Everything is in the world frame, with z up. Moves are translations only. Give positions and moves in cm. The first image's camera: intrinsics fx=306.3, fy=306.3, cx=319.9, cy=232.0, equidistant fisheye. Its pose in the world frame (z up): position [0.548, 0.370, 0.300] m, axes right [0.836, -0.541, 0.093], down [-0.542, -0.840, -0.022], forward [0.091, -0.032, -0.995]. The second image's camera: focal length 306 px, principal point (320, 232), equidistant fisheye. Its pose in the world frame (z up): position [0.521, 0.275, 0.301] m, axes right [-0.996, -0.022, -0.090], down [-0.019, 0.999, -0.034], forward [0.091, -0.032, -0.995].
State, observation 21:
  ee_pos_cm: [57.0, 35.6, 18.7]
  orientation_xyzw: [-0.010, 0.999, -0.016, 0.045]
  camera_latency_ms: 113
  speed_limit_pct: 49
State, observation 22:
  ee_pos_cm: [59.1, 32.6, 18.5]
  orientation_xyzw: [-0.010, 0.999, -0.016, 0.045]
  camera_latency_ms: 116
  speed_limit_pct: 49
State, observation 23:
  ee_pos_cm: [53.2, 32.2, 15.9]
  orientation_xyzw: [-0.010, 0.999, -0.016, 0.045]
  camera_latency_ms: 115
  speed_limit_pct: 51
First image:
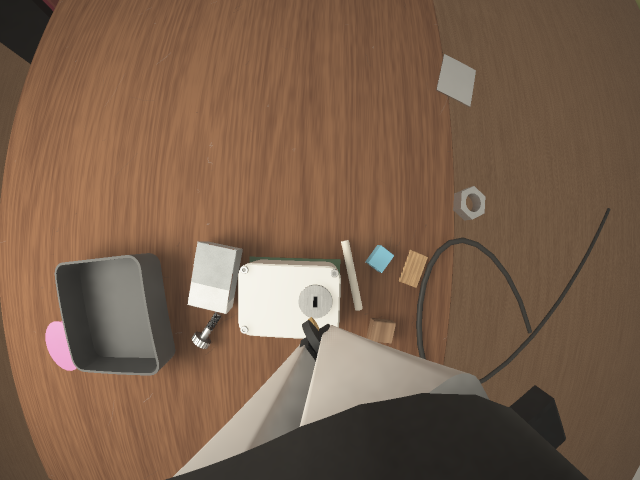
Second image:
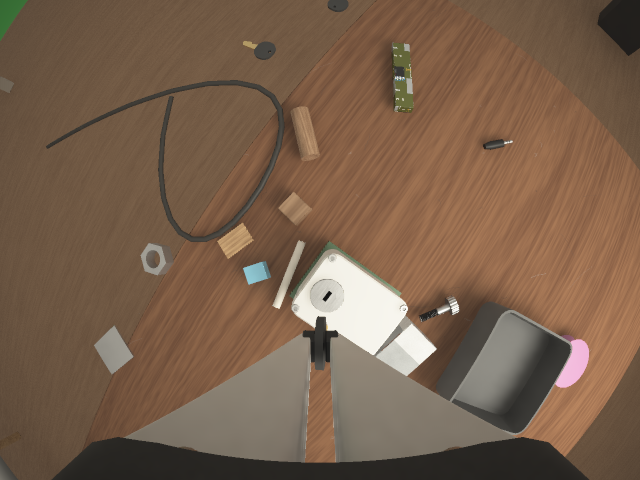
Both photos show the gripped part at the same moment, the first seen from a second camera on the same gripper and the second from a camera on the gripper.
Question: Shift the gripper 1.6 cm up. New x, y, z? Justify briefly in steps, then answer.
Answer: Now at [53.2, 32.2, 15.9]
Move by [0.0, 0.0, 1.6]
x: 53.2 + 0.0 = 53.2
y: 32.2 + 0.0 = 32.2
z: 15.9 + 1.6 = 17.5
So: [53.2, 32.2, 17.5]
